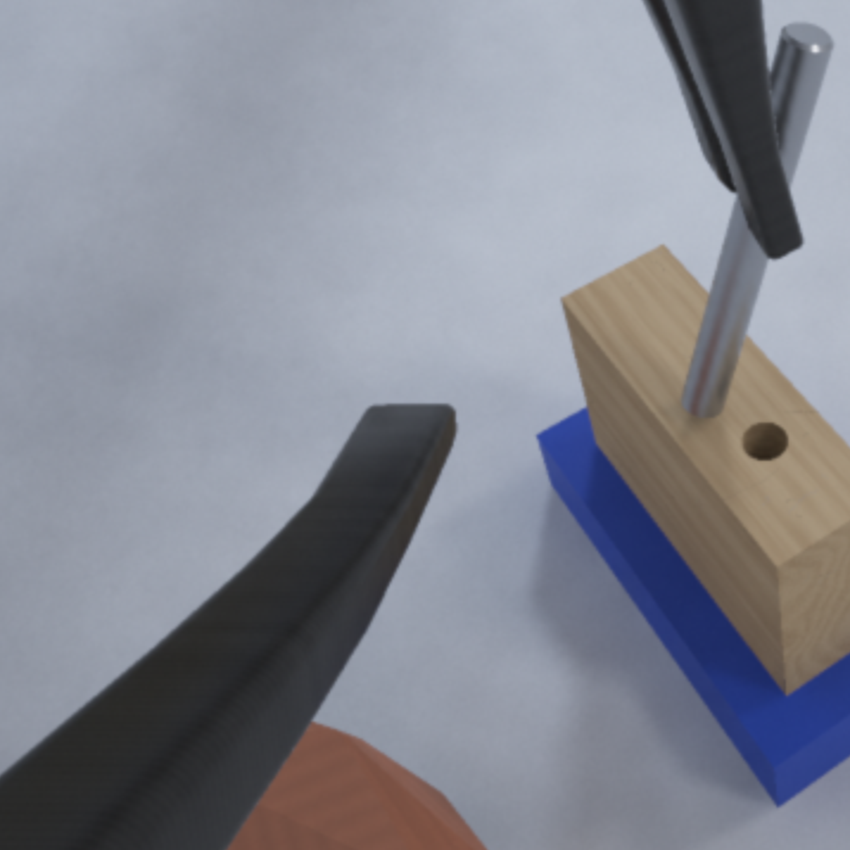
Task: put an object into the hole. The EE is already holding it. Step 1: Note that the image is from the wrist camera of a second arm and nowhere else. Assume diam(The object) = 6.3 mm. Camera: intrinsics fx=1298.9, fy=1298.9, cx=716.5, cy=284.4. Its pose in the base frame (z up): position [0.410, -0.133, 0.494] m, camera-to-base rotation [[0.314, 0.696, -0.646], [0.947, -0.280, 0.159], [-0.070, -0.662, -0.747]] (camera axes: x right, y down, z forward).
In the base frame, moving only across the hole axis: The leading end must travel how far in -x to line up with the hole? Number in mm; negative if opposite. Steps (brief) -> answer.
Move right ≈ 8.3 mm, along [0.24, 0.97, 0.00]
Move away from the camera ≈ -6.2 mm, along [-0.97, 0.24, 0.00]
x: 8.3 × 0.24 + -6.2 × -0.97 = 8.0 mm
=> -8.0
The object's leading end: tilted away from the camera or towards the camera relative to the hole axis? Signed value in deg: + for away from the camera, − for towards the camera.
-9
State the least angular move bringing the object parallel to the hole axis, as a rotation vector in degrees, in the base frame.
[18, 4, 0]
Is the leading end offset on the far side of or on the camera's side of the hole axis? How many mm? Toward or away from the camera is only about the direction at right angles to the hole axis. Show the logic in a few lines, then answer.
Leading end at [701, 404], hole at [765, 441]
Gap along the axis ≈ 1.6 mm
Pushed straight in, it lands at [702, 411]
Its miss has a component of 35.9 px away from the camera
Scale that way ≈ 5.8 px/mm
Offset = 35.9 / 5.8 = 6.2 mm
=> Far side, 6.2 mm
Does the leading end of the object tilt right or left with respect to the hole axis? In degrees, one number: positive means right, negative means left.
-17
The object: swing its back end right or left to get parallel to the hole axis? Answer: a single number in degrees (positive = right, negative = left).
-17
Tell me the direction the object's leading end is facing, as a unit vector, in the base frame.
[0.07, -0.32, -0.95]
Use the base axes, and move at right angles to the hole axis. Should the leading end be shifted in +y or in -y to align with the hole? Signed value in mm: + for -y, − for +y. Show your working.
Move right ≈ 8.3 mm, along [0.24, 0.97, 0.00]
Move away from the camera ≈ -6.2 mm, along [-0.97, 0.24, 0.00]
y: 8.3 × 0.97 + -6.2 × 0.24 = 6.6 mm
=> -6.6
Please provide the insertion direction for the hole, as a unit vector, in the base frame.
[0.00, 0.00, -1.00]
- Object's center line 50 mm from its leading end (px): [787, 107]
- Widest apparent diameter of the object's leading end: 37 px
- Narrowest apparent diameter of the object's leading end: 25 px
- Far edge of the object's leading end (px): [699, 391]
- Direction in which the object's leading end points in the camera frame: [-0.21, 0.76, 0.61]
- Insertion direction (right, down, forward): [0.07, 0.66, 0.75]
